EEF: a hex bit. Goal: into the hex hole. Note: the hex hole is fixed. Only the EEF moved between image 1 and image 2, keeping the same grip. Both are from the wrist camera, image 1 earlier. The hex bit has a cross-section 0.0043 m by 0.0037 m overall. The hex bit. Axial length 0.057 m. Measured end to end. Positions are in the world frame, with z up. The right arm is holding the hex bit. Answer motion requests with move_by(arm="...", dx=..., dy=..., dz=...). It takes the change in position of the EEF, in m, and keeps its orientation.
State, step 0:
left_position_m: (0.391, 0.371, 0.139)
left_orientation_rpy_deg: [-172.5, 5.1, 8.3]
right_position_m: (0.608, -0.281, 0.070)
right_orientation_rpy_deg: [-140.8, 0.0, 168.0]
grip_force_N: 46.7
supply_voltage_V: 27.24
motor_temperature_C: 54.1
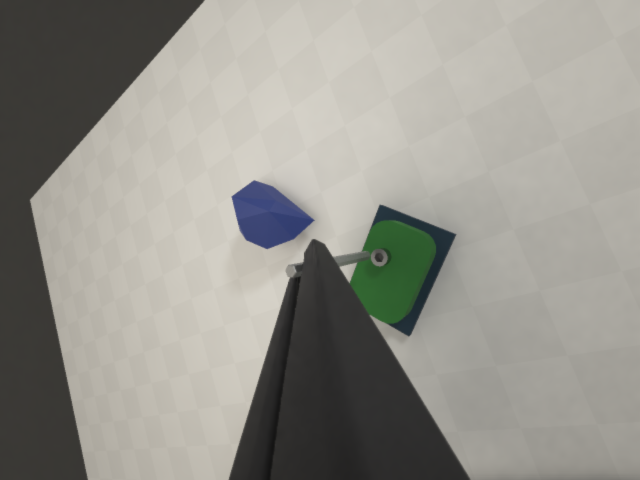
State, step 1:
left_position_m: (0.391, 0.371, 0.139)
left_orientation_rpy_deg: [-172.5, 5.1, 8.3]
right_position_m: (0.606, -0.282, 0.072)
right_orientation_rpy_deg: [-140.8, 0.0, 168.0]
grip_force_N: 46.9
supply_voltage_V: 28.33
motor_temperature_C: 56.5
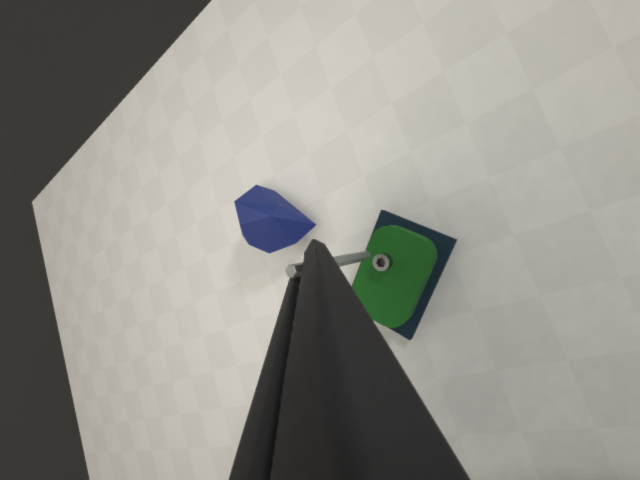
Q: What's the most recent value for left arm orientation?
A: [-172.5, 5.1, 8.3]
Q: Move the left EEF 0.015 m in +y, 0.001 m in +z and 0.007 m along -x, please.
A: move_by(arm="left", dx=-0.007, dy=0.015, dz=0.001)
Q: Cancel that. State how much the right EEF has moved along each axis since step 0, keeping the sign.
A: (-0.002, -0.001, 0.002)
